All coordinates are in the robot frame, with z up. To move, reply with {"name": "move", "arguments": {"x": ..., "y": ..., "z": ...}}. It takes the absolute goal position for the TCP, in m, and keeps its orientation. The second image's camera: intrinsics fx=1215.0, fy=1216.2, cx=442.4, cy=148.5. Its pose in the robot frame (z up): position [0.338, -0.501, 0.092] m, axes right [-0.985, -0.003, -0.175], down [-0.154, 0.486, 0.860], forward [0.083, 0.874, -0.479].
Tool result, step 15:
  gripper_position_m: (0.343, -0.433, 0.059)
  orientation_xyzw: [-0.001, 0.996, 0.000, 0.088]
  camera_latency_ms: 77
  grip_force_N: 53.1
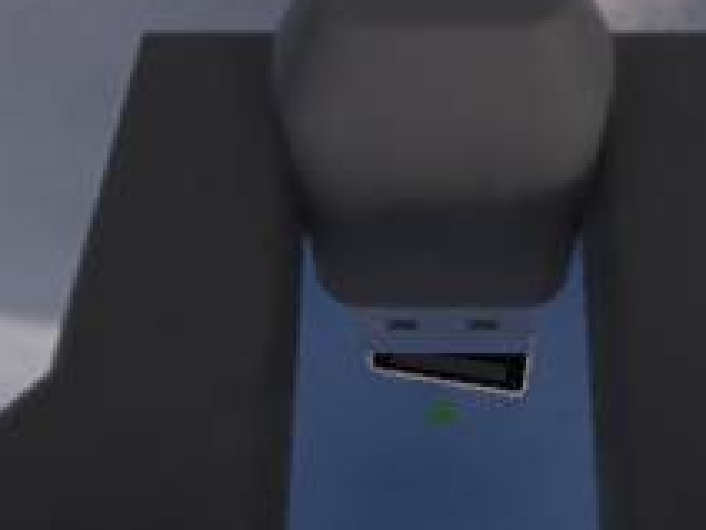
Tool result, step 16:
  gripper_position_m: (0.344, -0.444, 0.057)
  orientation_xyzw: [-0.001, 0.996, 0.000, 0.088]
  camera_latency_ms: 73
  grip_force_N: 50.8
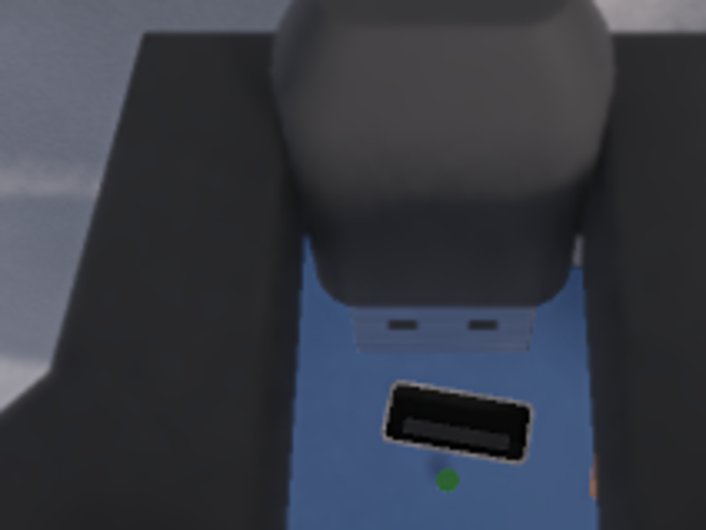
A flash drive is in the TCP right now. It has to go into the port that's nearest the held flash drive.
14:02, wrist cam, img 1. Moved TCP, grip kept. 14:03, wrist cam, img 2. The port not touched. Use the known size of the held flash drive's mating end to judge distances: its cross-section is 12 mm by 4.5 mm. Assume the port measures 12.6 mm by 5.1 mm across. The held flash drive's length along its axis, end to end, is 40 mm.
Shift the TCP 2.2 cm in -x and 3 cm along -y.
{"name": "move", "arguments": {"x": 0.322, "y": -0.474, "z": 0.057}}
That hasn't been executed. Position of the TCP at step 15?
(0.343, -0.433, 0.059)
